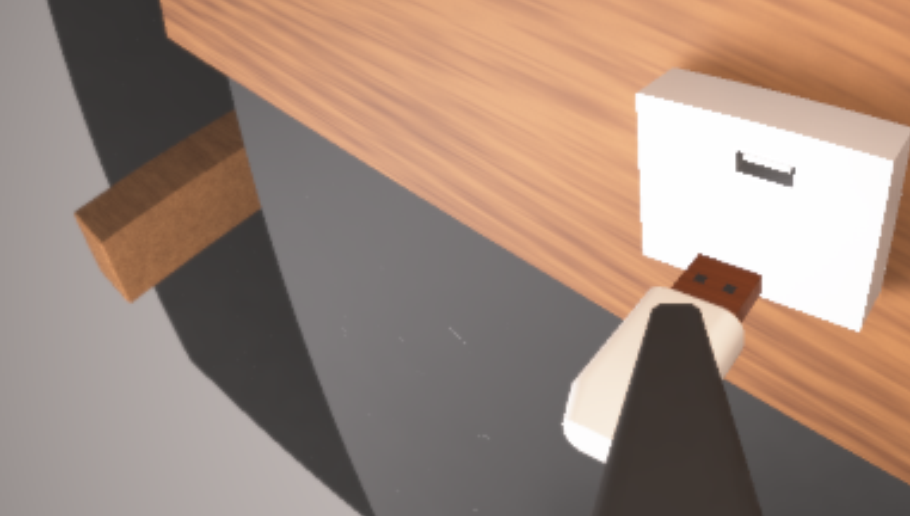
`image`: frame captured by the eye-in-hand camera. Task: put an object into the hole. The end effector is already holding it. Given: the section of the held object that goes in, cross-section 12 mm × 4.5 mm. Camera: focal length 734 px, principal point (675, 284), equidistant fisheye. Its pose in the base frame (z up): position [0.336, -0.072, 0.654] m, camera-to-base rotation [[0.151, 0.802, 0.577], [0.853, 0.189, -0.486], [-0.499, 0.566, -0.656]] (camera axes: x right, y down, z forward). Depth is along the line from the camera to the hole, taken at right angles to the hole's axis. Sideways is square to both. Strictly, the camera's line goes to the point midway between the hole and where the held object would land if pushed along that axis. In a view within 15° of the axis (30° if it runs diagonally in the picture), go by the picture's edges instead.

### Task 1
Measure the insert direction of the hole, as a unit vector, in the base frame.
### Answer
[0.00, 0.00, -1.00]

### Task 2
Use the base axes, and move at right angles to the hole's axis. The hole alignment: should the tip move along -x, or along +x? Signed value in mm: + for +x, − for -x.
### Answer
-5.7

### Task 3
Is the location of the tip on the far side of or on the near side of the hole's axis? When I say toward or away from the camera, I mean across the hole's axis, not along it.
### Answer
far side

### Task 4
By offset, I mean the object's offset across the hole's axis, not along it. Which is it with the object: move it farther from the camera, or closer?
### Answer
Move it closer to the camera, 1.3 mm.

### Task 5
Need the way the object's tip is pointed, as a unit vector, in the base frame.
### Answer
[-0.07, 0.01, -1.00]

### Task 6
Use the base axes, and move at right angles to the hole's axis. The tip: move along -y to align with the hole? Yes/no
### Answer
yes

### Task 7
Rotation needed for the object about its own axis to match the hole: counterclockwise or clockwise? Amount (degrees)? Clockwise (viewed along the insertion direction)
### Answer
0°

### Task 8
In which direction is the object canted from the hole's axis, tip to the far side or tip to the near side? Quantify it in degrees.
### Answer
3° to the near side

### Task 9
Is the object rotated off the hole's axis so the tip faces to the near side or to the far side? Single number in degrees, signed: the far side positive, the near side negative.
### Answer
-3

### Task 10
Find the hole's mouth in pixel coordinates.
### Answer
(764, 169)

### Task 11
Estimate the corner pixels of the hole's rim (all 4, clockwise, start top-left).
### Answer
(736, 149), (795, 166), (793, 188), (735, 171)

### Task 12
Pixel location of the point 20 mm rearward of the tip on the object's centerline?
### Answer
(671, 352)

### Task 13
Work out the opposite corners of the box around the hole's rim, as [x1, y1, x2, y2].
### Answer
[735, 149, 795, 188]

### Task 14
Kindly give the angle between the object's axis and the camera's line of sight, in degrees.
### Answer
49

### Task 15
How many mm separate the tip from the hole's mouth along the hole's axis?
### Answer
26.0 mm

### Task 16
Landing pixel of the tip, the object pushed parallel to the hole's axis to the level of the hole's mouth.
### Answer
(790, 197)

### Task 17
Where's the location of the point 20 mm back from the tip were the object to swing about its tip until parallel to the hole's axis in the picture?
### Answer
(670, 346)

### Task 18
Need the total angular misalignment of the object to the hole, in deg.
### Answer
4

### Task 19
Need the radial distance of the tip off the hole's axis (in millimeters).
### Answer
7.5
